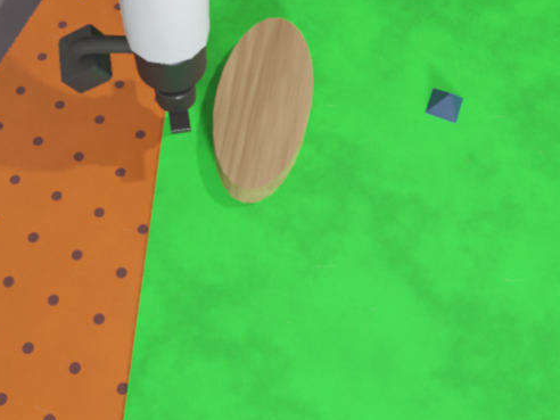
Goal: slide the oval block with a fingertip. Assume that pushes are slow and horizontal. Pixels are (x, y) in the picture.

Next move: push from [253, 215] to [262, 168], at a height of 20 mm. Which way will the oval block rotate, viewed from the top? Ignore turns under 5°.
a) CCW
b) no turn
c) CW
b
